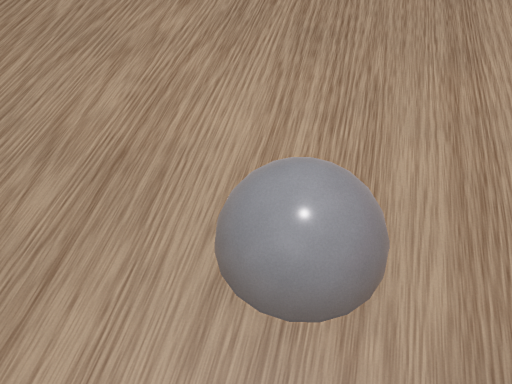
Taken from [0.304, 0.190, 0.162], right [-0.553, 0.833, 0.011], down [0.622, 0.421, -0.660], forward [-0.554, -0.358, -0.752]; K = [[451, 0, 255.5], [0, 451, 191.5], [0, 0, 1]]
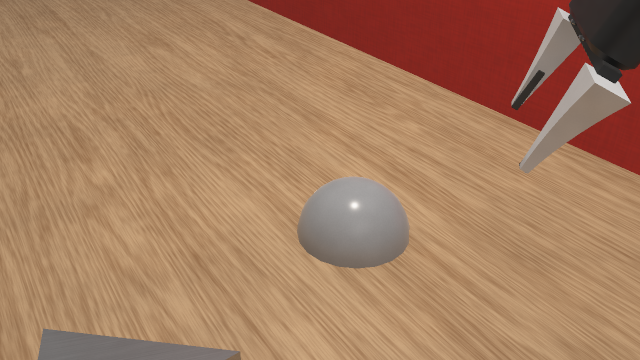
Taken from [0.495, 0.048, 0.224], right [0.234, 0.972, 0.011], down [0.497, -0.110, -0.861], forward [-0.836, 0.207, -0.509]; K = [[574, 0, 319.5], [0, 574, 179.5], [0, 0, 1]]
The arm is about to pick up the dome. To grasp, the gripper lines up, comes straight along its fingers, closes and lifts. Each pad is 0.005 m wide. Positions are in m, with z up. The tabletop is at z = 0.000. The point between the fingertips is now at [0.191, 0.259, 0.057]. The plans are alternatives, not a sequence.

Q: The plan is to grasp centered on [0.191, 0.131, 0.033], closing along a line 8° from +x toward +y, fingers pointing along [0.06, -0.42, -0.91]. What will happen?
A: It slips out as the fingers close.

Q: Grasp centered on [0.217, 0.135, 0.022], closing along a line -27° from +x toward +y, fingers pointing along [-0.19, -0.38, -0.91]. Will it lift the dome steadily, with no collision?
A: No.

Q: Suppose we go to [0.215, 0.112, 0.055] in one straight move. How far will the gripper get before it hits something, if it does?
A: All the way
